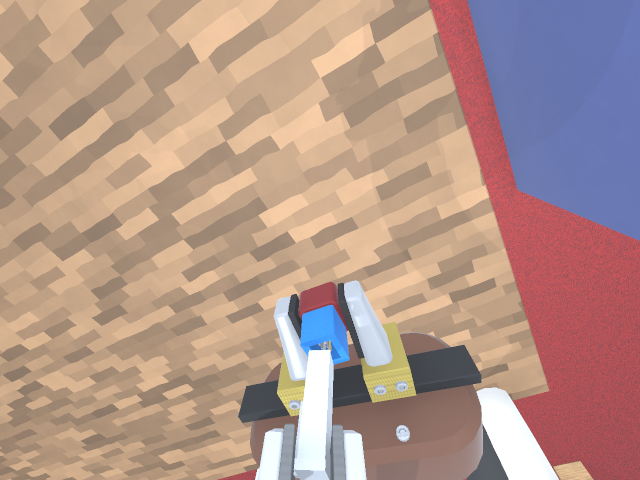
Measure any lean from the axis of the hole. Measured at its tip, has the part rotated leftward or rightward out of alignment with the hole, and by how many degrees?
Rightward, 4°
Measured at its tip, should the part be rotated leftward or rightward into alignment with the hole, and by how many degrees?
Leftward, 4°
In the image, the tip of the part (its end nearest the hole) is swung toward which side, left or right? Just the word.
right
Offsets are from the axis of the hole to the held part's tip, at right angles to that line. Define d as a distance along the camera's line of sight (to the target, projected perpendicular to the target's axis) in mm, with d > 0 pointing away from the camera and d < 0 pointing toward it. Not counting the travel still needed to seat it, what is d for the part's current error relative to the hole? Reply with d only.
-0.9
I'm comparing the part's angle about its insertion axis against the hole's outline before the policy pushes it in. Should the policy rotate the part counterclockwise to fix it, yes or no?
Yes.
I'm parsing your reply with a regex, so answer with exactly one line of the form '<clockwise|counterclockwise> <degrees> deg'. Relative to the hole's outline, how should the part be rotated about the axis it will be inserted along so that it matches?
counterclockwise 15 deg
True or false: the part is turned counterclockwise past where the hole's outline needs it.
False
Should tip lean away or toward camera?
away
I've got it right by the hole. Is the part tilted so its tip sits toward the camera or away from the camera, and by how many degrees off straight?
Tip toward the camera, 5°
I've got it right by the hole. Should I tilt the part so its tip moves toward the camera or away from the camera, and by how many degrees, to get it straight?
Tip away from the camera, 5°
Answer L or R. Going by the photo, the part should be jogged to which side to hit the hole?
R
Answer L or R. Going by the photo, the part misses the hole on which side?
L
